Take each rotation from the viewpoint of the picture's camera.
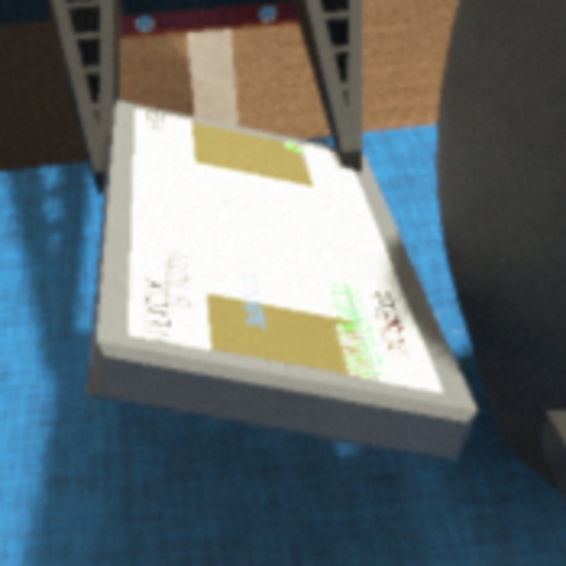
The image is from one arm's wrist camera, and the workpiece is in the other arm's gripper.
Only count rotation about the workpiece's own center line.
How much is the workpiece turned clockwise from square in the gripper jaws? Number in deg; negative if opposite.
17
